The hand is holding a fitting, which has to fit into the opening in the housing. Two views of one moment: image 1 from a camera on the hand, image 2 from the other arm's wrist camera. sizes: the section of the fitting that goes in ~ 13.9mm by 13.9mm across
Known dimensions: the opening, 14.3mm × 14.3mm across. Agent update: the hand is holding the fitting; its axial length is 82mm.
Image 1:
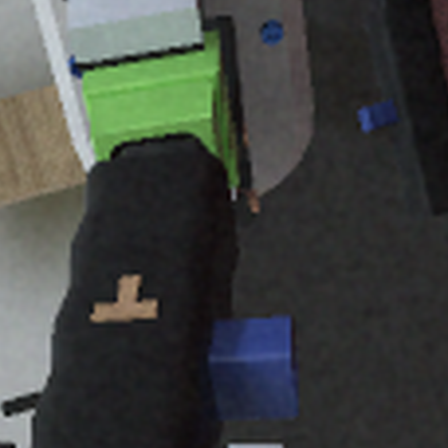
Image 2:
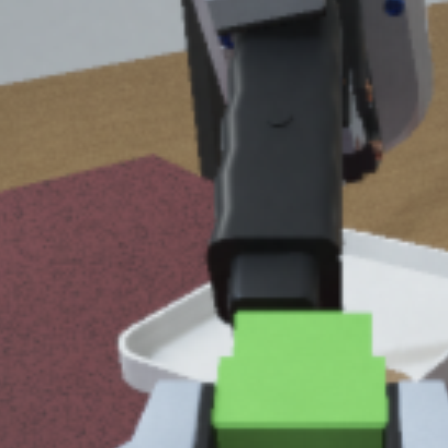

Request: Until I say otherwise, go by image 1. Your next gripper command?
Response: Swing the fitting's back end 4° to the right, pivoting on its tip. Move the fitting 1.1 mm to the left and 5.6 mm away from the viewer. Then guide it straight in.
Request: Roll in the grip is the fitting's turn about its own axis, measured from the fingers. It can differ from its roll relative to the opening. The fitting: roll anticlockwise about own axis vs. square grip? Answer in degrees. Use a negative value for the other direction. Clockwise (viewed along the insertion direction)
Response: 10
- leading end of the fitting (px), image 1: (169, 181)
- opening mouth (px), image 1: (162, 177)
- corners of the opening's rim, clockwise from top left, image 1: (109, 146), (198, 131), (213, 208), (128, 221)
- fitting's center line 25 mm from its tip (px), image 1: (154, 285)
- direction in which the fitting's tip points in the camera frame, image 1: [0.08, -0.75, 0.66]
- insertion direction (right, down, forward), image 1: [0.00, -0.74, 0.67]
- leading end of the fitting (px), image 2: (274, 326)
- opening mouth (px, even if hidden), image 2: (306, 358)
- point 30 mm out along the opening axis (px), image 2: (310, 235)
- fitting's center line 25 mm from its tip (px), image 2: (280, 221)
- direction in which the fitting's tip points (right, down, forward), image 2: [0.00, 0.81, -0.59]
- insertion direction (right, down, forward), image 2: [0.00, 0.76, -0.65]
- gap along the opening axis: 9.4 mm
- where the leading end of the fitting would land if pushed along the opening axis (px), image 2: (271, 368)
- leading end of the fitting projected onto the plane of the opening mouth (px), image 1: (169, 146)
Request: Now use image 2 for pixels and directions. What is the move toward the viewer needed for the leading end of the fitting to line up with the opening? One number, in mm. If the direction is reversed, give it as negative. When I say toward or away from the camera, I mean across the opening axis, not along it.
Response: 2.6
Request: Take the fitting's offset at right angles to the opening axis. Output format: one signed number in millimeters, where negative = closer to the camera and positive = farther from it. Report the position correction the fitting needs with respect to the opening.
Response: -2.6
